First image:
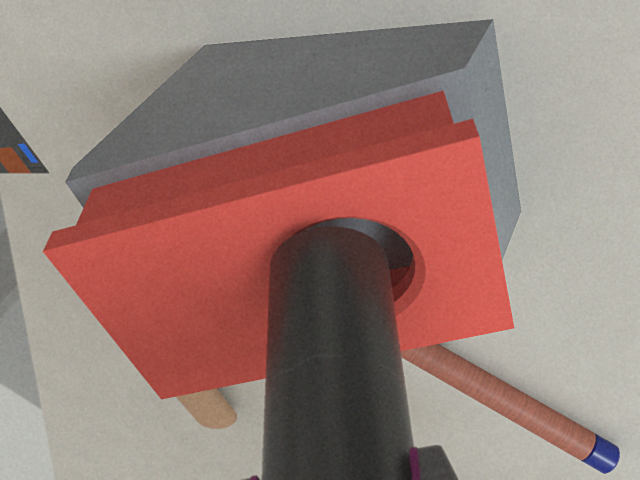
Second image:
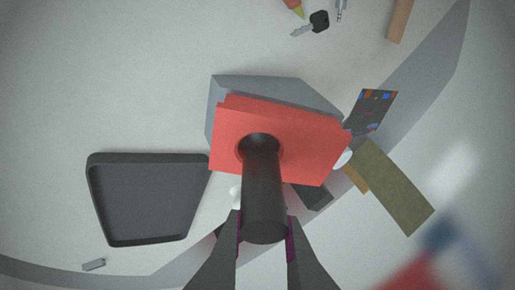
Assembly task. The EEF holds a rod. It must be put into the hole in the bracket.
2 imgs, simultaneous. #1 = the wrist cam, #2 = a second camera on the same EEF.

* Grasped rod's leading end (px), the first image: x=329, y=269
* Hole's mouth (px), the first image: x=348, y=277
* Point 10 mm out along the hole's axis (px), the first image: x=349, y=310
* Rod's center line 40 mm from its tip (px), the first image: x=338, y=446
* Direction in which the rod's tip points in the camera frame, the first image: [-0.03, -0.71, 0.71]
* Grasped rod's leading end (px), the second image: x=260, y=160
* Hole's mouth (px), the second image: x=259, y=151
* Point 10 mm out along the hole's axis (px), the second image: x=259, y=162
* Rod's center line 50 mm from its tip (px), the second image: x=263, y=223
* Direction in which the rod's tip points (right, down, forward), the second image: [-0.02, -0.58, 0.81]
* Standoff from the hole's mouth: 2 mm
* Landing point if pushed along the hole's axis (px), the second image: x=260, y=158
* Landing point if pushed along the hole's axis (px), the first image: x=328, y=261
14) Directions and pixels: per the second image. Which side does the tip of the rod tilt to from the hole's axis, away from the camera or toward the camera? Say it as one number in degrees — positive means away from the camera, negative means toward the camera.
+5
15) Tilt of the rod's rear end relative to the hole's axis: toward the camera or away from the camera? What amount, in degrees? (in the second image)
Toward, 5°
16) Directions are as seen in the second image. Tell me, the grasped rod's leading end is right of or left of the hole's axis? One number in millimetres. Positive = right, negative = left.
+1
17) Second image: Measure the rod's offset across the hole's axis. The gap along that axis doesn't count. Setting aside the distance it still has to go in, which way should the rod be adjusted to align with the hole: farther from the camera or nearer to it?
Nearer
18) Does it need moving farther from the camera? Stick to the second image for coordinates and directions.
No.
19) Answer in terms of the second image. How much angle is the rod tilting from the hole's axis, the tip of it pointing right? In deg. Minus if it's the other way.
-1
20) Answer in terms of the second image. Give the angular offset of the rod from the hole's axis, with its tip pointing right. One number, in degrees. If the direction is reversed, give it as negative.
-1
